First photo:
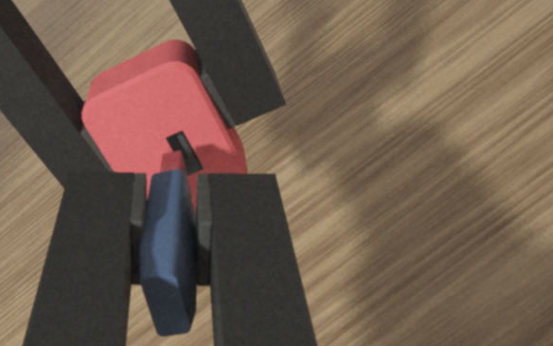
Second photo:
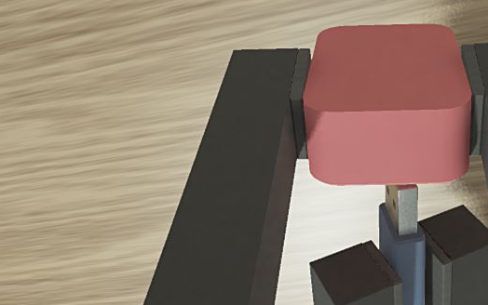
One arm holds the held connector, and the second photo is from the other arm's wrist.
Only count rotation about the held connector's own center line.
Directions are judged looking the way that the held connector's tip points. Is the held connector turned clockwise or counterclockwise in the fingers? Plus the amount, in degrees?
counterclockwise, 14°
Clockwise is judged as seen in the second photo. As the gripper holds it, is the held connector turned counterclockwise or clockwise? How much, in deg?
clockwise, 14°
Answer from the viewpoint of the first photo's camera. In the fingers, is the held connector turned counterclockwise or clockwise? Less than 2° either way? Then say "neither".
counterclockwise
